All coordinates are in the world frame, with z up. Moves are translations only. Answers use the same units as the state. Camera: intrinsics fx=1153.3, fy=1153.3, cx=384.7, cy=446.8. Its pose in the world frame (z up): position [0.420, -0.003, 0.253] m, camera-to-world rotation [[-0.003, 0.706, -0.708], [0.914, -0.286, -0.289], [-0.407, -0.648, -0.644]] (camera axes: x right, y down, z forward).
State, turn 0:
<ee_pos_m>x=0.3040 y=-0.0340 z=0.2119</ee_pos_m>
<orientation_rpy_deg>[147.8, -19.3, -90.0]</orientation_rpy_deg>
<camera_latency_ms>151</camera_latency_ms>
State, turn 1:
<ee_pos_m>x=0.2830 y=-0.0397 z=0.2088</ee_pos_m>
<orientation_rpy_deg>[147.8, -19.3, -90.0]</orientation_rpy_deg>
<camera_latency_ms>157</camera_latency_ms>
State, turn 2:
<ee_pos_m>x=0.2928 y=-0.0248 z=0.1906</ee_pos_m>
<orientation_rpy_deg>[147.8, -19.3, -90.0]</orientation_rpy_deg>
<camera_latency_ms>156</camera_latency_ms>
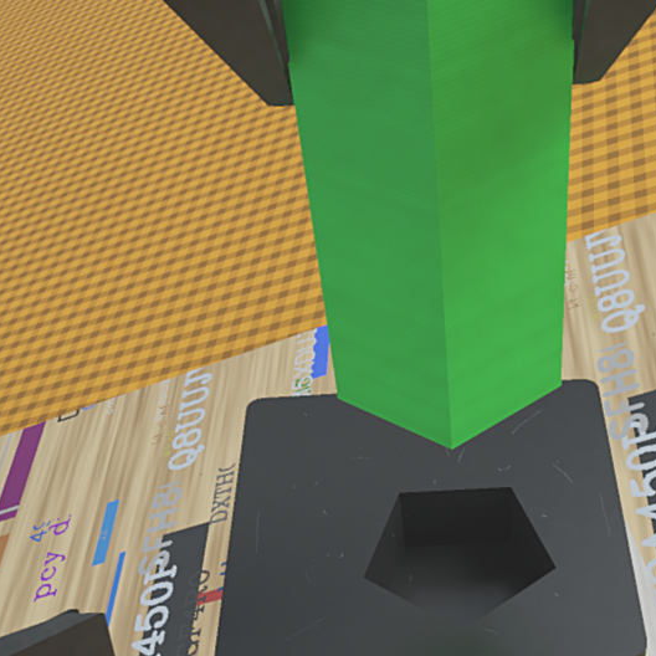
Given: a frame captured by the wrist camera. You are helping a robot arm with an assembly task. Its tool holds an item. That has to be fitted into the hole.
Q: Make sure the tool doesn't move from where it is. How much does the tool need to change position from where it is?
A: x=0.0000 y=0.0000 z=0.0000

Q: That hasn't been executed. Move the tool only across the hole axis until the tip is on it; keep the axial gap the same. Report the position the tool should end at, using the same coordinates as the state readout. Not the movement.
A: x=0.2928 y=-0.0248 z=0.1906

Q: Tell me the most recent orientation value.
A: [147.8, -19.3, -90.0]

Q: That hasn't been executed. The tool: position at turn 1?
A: x=0.2830 y=-0.0397 z=0.2088
